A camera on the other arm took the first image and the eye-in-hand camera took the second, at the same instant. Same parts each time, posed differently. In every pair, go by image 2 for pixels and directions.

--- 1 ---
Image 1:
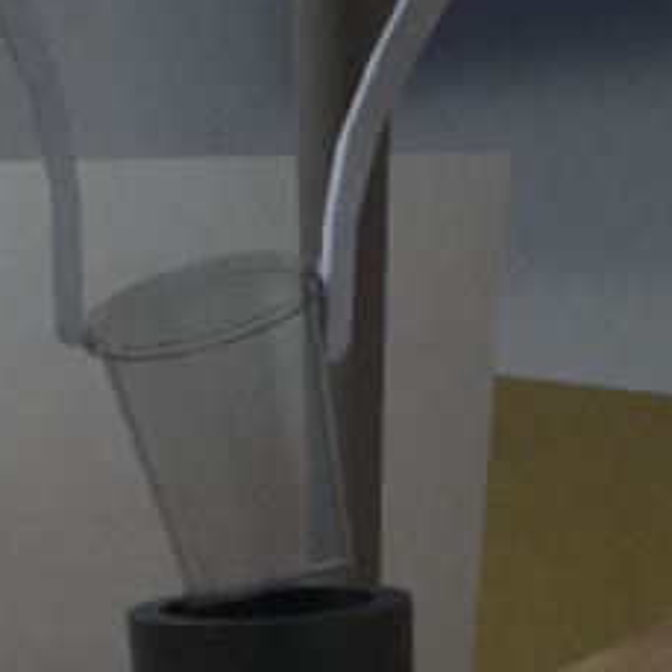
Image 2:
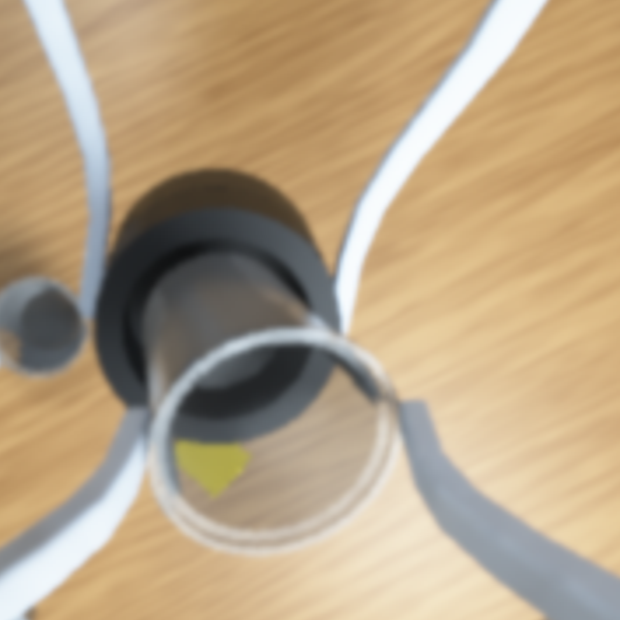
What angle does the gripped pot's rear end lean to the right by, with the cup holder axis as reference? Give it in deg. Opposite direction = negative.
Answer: 10

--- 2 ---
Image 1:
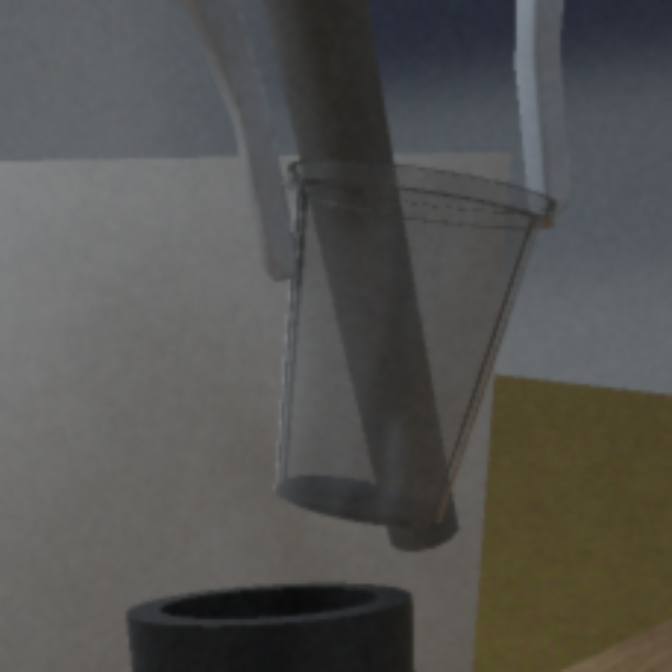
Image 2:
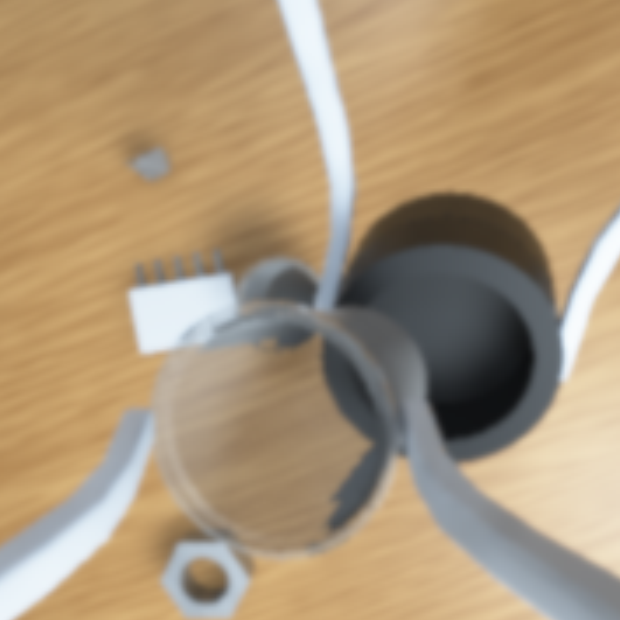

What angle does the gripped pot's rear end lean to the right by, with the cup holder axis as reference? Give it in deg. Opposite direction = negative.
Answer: -12

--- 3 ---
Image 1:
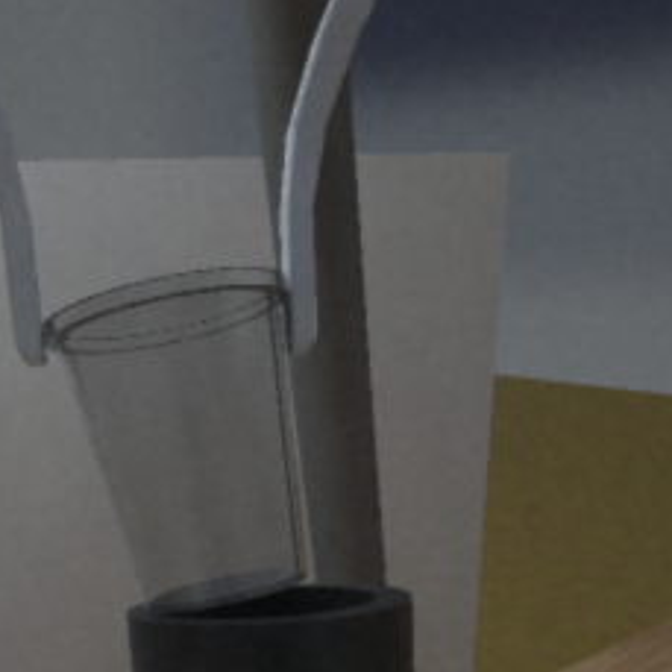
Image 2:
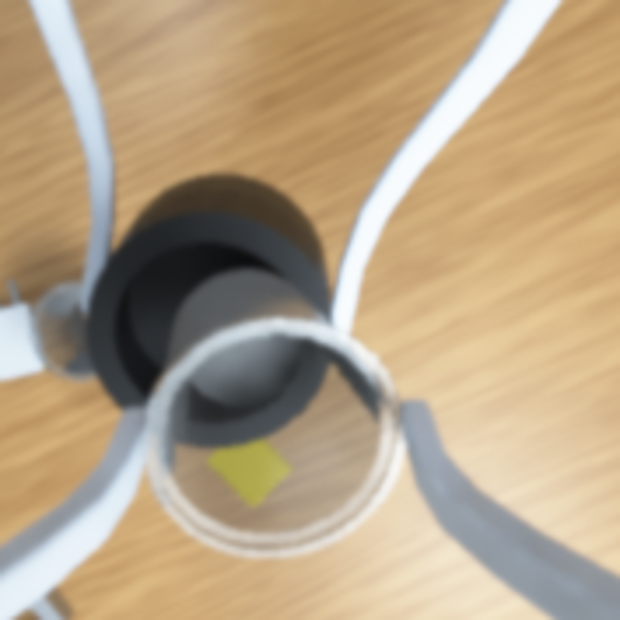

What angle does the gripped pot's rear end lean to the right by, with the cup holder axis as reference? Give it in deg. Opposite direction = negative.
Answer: 8
